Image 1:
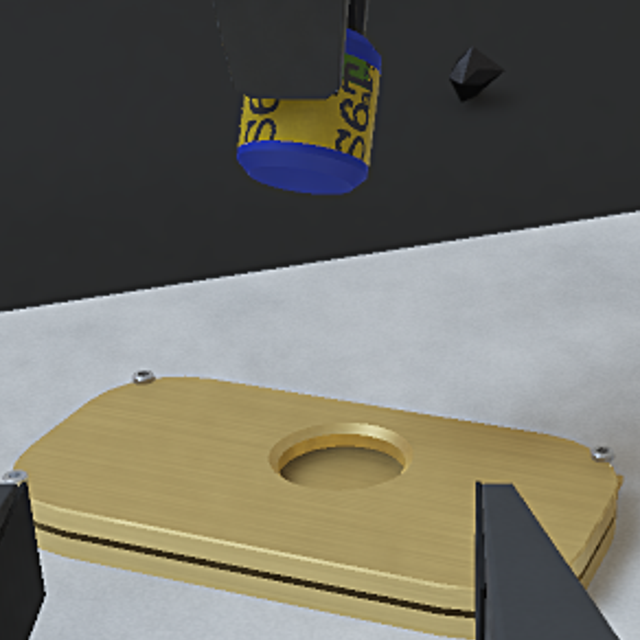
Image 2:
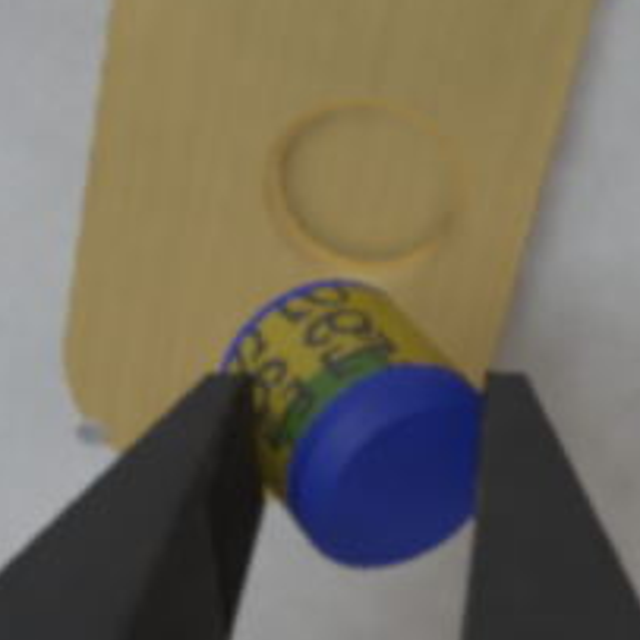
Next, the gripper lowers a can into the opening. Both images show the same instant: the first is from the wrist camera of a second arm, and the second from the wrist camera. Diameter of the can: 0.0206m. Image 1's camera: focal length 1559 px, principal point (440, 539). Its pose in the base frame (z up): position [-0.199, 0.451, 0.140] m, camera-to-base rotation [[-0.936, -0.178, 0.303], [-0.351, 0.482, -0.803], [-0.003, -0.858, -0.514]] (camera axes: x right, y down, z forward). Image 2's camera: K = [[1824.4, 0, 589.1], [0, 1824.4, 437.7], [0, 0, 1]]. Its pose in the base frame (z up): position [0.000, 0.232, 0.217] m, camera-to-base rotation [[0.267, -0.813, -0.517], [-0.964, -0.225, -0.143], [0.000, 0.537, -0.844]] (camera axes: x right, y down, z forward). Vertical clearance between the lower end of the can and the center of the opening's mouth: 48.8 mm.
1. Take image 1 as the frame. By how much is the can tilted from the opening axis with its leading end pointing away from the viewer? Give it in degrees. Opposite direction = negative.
-31
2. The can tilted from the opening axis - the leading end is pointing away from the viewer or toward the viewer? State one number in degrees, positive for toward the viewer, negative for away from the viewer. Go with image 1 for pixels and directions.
31
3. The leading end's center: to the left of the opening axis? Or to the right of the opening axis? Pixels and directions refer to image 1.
left
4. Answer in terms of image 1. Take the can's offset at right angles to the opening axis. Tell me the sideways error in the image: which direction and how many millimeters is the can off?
Left, 5 mm
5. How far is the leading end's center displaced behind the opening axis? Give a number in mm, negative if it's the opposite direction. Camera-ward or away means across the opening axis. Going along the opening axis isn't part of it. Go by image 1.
0
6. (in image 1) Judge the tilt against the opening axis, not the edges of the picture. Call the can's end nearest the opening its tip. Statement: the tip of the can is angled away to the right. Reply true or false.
false
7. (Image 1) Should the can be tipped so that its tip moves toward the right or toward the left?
Its tip should move toward the right.
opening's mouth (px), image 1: (341, 455)
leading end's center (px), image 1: (300, 180)
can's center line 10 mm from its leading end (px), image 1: (308, 117)
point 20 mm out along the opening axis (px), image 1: (337, 349)
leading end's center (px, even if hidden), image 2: (307, 363)
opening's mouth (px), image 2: (365, 195)
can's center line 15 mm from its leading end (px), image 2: (375, 443)
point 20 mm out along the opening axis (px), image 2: (346, 271)
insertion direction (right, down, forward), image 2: [0.00, -0.54, 0.84]
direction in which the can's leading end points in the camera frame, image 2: [-0.52, -0.52, 0.67]
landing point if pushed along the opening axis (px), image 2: (360, 160)
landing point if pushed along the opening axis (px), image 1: (314, 455)
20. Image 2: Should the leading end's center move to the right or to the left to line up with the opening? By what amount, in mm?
2 mm right
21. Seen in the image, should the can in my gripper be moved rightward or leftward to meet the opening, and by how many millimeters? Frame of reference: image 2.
Rightward, 2 mm
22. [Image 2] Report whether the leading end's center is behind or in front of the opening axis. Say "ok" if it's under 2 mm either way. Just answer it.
in front
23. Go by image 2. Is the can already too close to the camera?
Yes
